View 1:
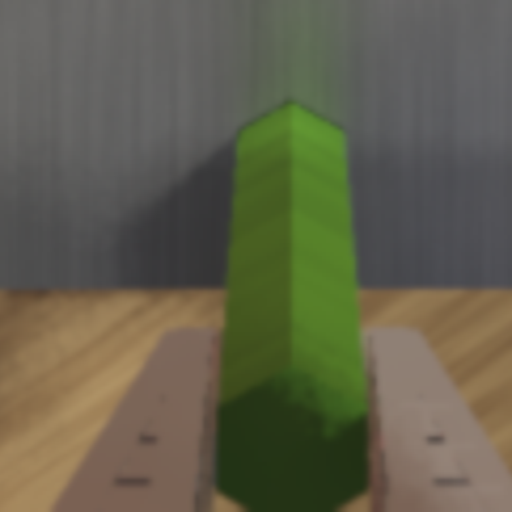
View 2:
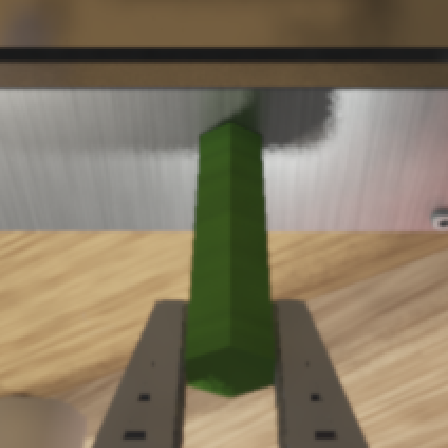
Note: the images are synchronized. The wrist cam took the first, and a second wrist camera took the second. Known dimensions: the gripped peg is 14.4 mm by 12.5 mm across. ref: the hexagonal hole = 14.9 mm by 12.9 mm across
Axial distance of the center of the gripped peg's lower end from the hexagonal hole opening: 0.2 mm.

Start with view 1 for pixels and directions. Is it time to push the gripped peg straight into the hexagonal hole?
Yes. It's lined up and straight, so slide it straight in.
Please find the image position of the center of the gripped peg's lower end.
(291, 162)
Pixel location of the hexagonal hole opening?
(291, 161)
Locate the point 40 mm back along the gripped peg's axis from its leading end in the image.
(292, 429)
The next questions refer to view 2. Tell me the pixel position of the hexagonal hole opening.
(230, 148)
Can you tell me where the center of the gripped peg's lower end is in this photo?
(230, 148)
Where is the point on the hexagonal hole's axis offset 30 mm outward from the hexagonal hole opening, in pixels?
(230, 289)
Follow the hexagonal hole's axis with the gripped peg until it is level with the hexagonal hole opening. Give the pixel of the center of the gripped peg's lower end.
(230, 147)
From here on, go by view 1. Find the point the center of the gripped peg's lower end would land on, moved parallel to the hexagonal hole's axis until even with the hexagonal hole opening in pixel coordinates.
(291, 161)
